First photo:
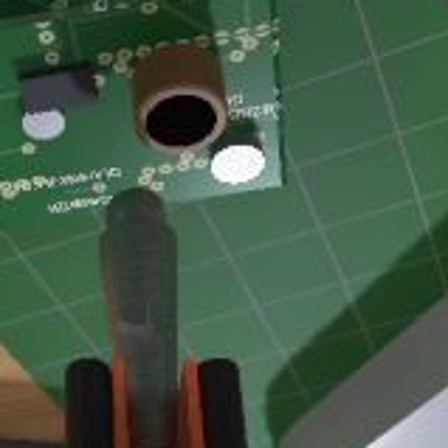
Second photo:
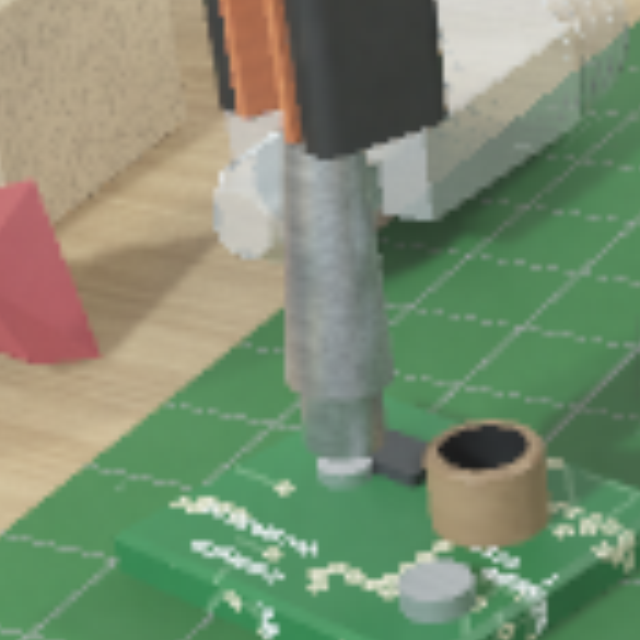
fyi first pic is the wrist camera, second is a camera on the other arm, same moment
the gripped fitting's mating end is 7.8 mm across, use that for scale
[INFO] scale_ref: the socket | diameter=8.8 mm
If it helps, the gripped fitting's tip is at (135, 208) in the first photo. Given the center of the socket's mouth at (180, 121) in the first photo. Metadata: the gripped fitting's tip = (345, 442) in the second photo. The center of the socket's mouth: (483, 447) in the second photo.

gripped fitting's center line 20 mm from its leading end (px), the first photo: (142, 324)
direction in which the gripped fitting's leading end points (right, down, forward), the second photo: [0.00, 0.81, 0.59]
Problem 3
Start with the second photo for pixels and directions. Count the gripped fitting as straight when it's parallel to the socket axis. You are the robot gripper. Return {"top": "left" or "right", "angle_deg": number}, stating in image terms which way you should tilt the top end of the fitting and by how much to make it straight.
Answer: {"top": "left", "angle_deg": 3}
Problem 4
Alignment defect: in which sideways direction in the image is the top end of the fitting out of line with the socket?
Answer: Right
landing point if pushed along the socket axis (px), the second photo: (349, 472)
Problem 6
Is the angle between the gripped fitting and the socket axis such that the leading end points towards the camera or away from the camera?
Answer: towards
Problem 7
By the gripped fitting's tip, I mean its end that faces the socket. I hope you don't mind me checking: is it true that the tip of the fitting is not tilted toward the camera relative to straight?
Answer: No
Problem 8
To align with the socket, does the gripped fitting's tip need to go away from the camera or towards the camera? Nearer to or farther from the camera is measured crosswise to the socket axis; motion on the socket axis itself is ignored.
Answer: away
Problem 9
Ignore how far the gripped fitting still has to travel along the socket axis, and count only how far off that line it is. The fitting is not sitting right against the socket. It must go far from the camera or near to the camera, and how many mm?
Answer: Far from the camera, by 2 mm.
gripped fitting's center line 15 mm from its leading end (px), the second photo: (333, 291)
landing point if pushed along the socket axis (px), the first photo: (134, 190)
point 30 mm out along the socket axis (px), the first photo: (199, 315)
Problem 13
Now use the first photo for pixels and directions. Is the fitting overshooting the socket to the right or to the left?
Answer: left
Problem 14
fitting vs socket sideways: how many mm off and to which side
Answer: 7 mm, left
